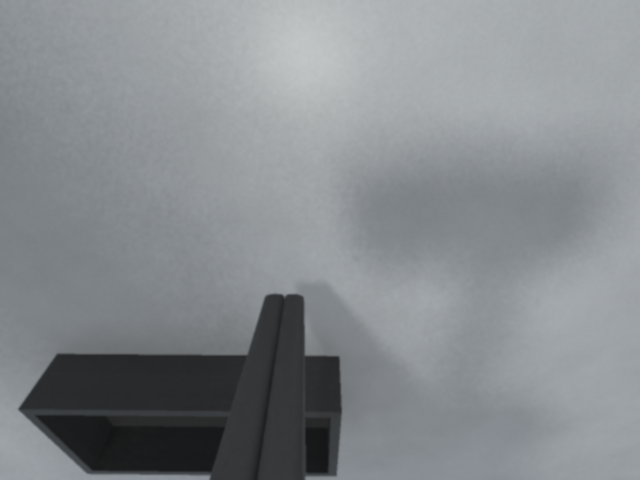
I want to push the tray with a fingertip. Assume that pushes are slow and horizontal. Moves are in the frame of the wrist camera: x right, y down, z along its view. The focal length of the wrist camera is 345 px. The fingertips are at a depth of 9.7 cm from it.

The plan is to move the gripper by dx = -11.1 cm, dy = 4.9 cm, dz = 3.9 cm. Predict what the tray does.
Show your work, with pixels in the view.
The push goes from (285, 302) to (12, 410).
In the view, it goes mostly left.
The center of mass is at (207, 410). Projected to the push's height, it's at (200, 437).
The push's line passes above the center of mass.
Pushing left, above the center of mass, turns it counterclockwise.
Answer: It slides, and turns counterclockwise by about 10° (seen from above).
